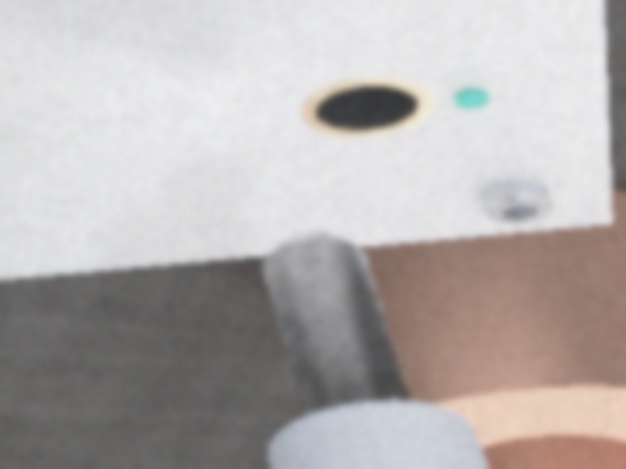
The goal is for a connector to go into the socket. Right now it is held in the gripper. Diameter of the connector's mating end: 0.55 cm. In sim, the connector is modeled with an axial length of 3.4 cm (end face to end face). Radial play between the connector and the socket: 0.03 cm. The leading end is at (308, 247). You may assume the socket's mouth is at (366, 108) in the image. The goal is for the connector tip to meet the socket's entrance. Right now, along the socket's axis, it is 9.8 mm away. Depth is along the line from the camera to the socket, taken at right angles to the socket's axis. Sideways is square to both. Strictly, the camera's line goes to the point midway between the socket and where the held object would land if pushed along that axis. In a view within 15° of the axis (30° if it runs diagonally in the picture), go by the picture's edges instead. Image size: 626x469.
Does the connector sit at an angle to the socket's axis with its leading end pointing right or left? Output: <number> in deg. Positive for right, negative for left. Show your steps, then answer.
Leading end at (308, 247)
10 mm back along its center line: (364, 424)
If it were straight, that would be at (350, 429)
The difference has a component of 15.3 px right
At about 20.3 px/mm, that's 15.3 / 20.3 = 0.8 mm
Its rear end leans asin(0.8 / 10) = 5° that way, so its leading end points left
Answer: -5
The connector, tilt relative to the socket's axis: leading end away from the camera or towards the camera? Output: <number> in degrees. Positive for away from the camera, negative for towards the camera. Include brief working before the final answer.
Leading end at (308, 247)
10 mm back along its center line: (364, 424)
If it were straight, that would be at (350, 429)
The difference has a component of 2.9 px towards the camera
At about 7.13 px/mm, that's 2.9 / 7.13 = 0.4 mm
Its rear end leans asin(0.4 / 10) = 2° that way, so its leading end points away from the camera
Answer: 2
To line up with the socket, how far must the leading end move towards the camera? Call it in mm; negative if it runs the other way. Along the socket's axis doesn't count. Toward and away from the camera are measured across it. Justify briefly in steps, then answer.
Leading end at (308, 247), socket at (366, 108)
Gap along the axis ≈ 9.8 mm
Pushed straight in, it lands at (273, 92)
Its miss has a component of 26.4 px towards the camera
Scale that way ≈ 8.13 px/mm
Offset = 26.4 / 8.13 = 3.2 mm
Answer: -3.2
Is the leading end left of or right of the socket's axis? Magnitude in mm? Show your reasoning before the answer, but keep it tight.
Leading end at (308, 247), socket at (366, 108)
Gap along the axis ≈ 9.8 mm
Pushed straight in, it lands at (273, 92)
Its miss has a component of 87.0 px left
Scale that way ≈ 17.57 px/mm
Offset = 87.0 / 17.57 = 5.0 mm
Answer: left, 5.0 mm
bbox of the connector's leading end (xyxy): [273, 230, 344, 264]
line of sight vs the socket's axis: 62°
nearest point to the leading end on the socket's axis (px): (407, 263)
